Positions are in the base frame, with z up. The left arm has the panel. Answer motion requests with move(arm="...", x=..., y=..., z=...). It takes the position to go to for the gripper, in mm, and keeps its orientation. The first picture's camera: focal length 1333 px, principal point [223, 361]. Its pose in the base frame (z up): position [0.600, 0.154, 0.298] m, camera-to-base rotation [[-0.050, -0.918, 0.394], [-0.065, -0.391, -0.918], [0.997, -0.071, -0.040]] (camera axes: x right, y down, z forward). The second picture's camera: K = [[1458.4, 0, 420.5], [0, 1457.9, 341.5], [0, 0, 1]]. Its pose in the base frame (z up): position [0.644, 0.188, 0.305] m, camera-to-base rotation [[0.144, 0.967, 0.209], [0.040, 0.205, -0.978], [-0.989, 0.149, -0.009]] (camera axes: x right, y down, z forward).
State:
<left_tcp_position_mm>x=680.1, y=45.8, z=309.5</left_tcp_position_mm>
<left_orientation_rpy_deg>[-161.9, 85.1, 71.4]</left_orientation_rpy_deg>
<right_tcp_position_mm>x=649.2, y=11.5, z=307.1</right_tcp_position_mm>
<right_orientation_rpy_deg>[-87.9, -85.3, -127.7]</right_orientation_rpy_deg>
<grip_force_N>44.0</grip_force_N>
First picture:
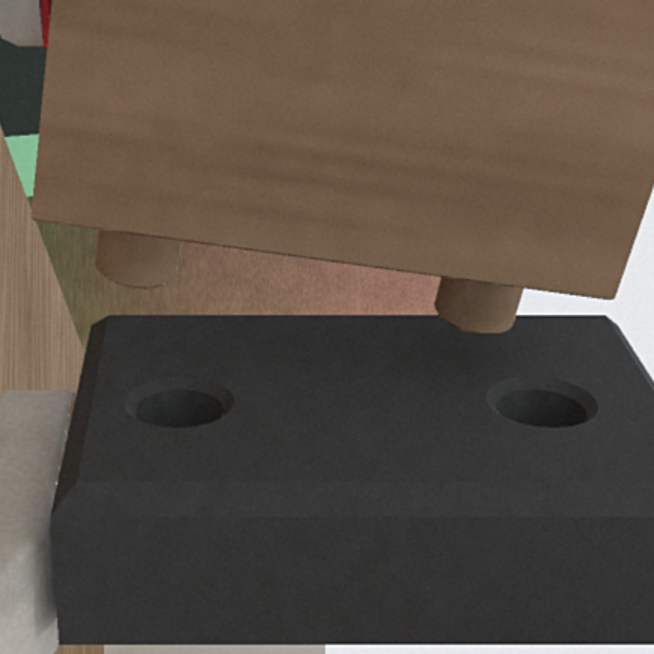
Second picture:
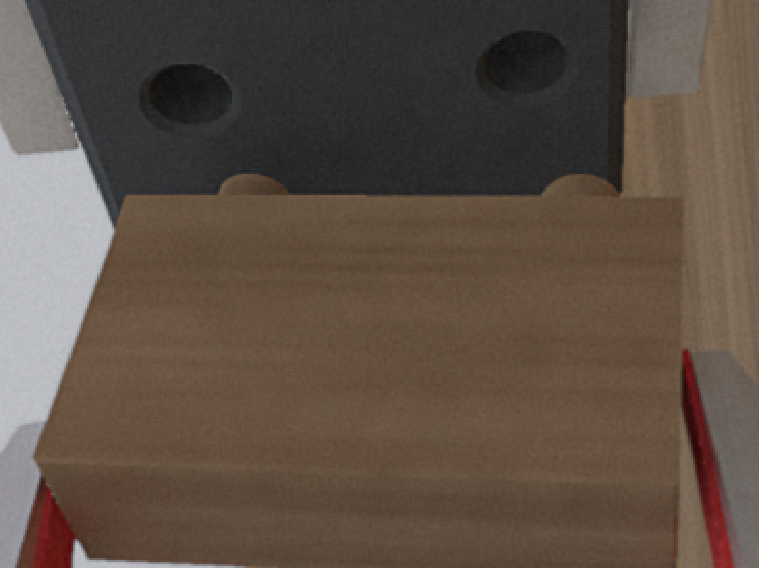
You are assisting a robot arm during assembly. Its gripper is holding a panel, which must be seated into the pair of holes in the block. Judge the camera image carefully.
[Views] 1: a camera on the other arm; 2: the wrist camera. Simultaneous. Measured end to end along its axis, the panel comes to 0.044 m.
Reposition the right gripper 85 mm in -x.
move(arm="right", x=564.2, y=11.5, z=307.1)
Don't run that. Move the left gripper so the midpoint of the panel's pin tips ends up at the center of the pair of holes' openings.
move(arm="left", x=666.6, y=48.0, z=314.1)
